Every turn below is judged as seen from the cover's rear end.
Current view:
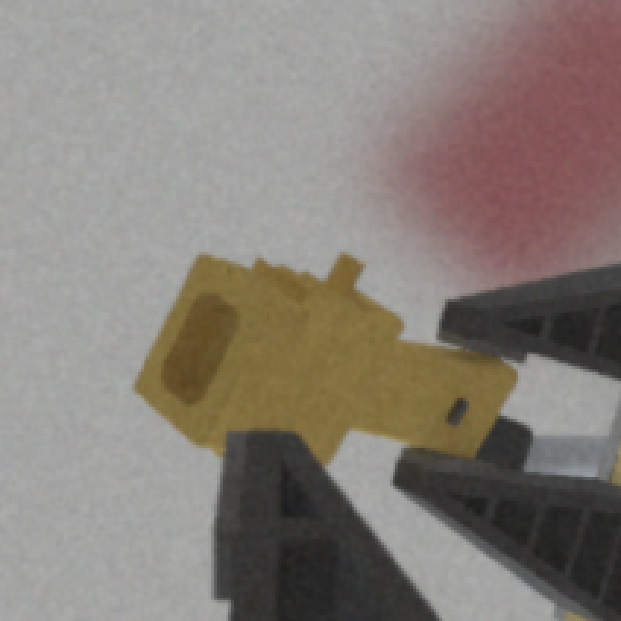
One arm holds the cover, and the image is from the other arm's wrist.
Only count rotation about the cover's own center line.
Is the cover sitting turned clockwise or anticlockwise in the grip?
anticlockwise
